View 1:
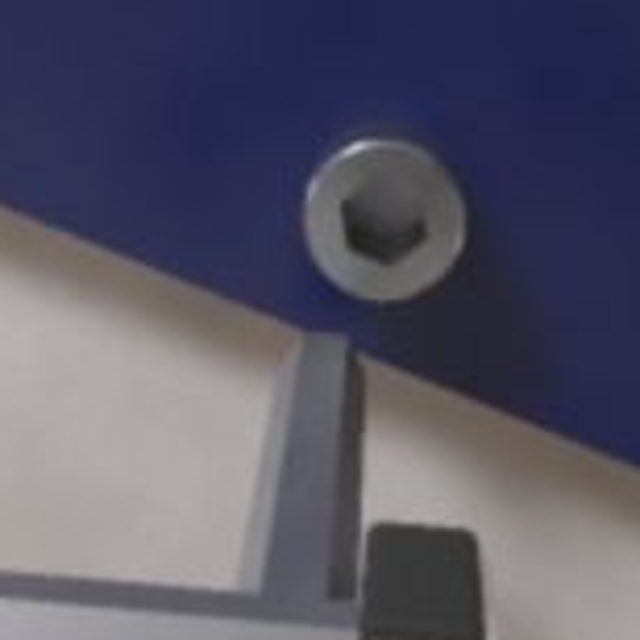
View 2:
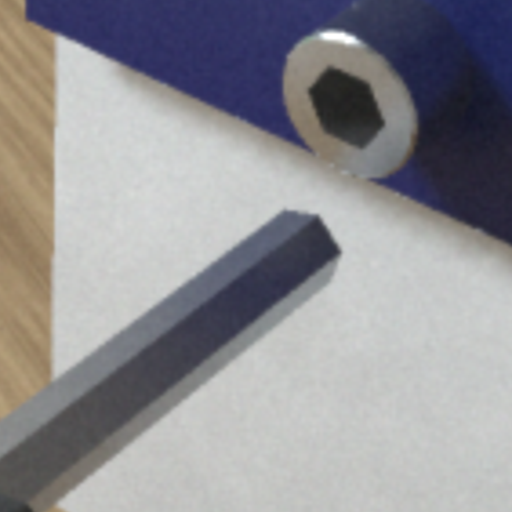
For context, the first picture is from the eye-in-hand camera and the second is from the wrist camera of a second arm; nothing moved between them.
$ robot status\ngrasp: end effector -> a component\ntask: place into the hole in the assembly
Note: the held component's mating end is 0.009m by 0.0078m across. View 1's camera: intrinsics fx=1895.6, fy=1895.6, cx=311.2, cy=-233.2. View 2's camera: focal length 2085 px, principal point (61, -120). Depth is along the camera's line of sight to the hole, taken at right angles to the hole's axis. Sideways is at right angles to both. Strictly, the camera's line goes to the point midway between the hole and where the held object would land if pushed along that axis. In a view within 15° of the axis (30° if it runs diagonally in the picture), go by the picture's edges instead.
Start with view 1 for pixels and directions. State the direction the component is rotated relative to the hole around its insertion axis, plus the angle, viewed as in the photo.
counterclockwise, 18°

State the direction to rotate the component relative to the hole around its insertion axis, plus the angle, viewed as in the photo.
clockwise, 18°

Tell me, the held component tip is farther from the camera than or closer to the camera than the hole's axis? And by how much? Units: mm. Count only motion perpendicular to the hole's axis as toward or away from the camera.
14.9 mm farther

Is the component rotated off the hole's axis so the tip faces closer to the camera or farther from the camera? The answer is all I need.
Farther

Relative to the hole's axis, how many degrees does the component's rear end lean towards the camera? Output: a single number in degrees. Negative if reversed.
+2

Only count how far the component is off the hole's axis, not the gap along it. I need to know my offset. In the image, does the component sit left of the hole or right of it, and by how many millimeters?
Left of it, 4.4 mm
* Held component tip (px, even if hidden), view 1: (322, 370)
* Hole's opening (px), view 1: (383, 221)
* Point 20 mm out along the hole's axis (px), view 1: (380, 273)
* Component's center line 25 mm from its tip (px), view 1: (313, 450)
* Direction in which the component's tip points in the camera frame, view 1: [0.04, 0.03, 1.00]
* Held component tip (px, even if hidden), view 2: (310, 243)
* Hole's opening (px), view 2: (345, 107)
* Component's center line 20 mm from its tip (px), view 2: (197, 330)
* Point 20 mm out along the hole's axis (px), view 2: (231, 194)
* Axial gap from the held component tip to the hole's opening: 3.9 mm
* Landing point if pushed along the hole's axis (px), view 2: (331, 226)
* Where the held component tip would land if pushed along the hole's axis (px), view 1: (324, 358)

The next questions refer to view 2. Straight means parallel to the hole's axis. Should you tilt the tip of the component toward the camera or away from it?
toward

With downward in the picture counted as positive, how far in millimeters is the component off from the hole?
+8.7 mm
